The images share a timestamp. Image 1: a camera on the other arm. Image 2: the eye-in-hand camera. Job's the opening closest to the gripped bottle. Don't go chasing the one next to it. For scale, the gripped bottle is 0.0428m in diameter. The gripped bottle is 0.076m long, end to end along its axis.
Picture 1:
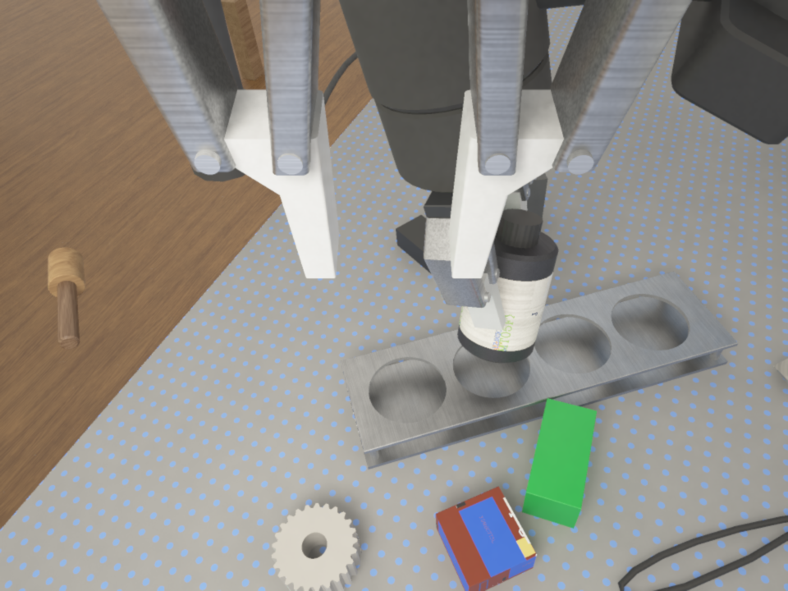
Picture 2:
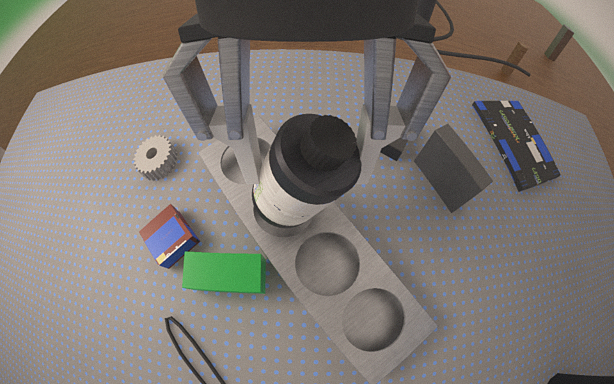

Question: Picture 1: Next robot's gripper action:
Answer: Tilt the gripped bottle's back end 6° left and 18° towards the camera, pivoting on its lower end. Move the gripped bottle 0.9 mm left and 0.8 mm towards the camera. Then push it straight in.
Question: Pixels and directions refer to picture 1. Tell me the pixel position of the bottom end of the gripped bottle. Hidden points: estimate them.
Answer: (494, 342)
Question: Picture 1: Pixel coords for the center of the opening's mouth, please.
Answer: (491, 365)
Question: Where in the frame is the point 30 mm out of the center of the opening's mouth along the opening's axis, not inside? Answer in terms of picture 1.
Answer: (493, 332)
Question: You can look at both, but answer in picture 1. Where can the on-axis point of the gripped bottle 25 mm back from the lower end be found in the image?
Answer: (502, 304)
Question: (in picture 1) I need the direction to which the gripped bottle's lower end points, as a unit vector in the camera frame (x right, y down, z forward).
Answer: [-0.09, 0.86, 0.50]
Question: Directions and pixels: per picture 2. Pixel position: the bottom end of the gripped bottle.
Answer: (283, 197)
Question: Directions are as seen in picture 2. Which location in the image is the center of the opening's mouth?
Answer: (283, 207)
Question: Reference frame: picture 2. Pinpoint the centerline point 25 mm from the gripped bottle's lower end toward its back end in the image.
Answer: (295, 182)
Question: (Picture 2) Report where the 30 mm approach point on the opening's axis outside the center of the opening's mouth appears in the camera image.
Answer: (280, 190)
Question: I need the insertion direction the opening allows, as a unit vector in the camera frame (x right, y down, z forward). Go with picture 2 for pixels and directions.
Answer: [-0.02, 0.41, 0.91]
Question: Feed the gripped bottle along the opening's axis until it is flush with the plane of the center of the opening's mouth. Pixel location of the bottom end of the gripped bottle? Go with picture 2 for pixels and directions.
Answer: (285, 208)
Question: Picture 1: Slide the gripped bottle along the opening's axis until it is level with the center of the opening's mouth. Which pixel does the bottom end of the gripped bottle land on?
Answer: (493, 364)
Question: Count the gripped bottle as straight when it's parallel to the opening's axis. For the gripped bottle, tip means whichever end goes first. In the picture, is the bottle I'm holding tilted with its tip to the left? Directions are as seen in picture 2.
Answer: Yes
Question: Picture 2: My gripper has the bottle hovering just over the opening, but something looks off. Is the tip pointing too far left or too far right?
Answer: Too far left.
